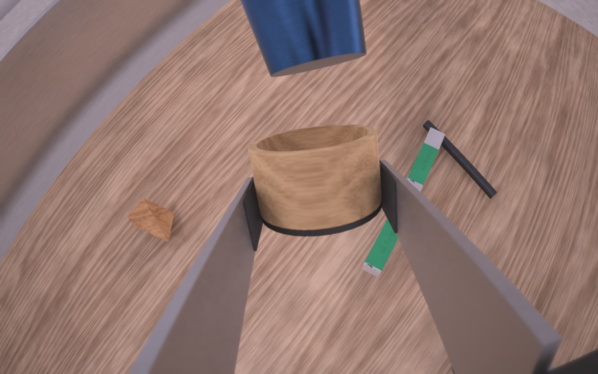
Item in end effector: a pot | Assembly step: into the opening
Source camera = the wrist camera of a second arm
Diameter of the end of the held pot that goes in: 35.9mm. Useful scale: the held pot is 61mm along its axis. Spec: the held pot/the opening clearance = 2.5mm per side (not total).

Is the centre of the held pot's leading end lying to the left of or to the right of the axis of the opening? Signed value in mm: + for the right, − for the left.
5.7

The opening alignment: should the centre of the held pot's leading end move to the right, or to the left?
Left

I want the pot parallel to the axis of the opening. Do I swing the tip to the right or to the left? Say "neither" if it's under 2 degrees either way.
Left

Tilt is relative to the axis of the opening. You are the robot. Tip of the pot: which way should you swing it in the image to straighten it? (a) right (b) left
b

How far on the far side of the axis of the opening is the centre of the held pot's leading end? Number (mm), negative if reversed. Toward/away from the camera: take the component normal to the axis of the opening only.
4.3

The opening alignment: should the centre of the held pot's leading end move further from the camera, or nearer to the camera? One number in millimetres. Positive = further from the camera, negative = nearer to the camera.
-4.3
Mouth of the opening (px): (312, 136)
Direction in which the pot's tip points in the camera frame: [0.24, 0.94, 0.24]
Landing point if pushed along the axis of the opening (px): (327, 132)
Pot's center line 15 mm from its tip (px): (308, 26)
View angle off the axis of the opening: 79.2 degrees
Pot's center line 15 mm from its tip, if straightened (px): (312, 24)
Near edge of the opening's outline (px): (312, 149)
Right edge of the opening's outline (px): (367, 129)
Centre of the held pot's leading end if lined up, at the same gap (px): (302, 66)
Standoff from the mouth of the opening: 25.4 mm
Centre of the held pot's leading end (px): (318, 64)

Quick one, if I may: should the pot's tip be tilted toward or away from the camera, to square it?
Away

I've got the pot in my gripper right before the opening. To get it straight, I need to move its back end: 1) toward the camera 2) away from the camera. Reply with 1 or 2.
1
